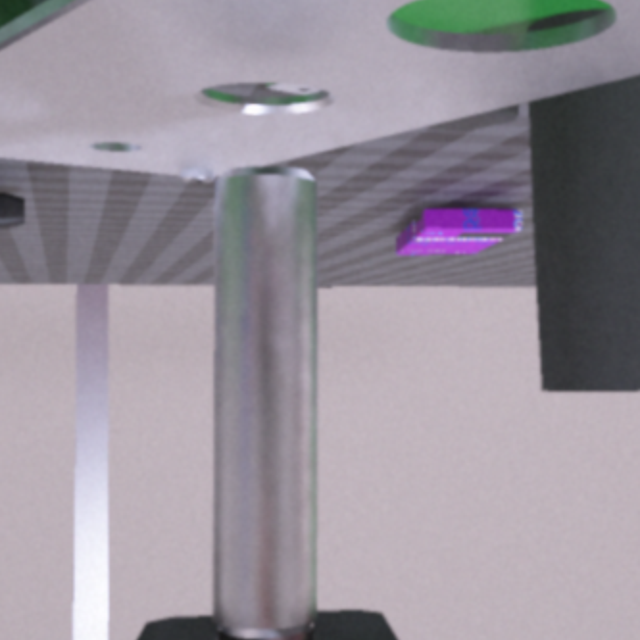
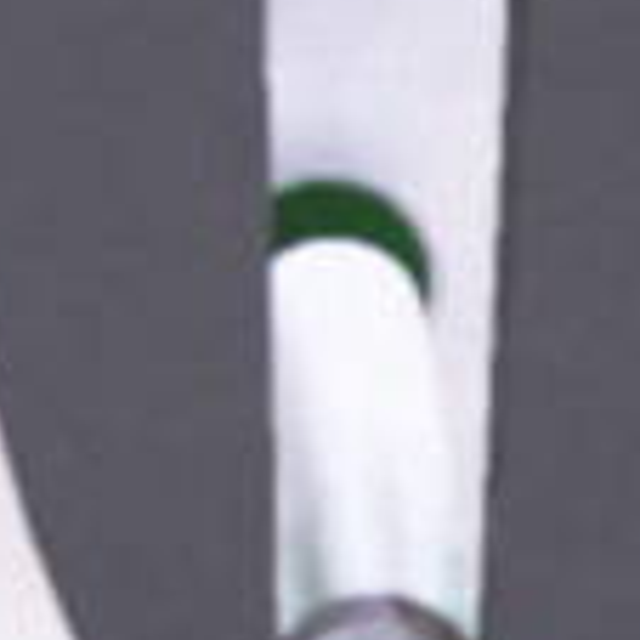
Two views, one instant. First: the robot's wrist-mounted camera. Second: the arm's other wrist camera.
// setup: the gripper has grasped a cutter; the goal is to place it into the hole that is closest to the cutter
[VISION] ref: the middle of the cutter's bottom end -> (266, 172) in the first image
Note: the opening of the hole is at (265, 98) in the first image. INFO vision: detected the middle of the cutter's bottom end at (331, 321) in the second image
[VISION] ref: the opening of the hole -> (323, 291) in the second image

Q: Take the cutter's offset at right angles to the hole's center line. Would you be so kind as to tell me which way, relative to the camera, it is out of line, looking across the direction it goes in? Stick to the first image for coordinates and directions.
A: Toward the camera
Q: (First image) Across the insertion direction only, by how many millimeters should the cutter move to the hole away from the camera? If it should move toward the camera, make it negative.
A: +1 mm
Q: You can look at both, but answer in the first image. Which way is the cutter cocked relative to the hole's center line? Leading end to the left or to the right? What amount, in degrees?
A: 0°
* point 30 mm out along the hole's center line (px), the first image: (266, 390)
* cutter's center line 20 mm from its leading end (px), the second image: (348, 469)
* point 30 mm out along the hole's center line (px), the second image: (351, 508)
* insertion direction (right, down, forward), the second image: [-0.04, -0.56, 0.82]
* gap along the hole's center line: 8 mm
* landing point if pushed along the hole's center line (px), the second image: (324, 270)
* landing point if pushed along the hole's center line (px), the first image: (266, 95)
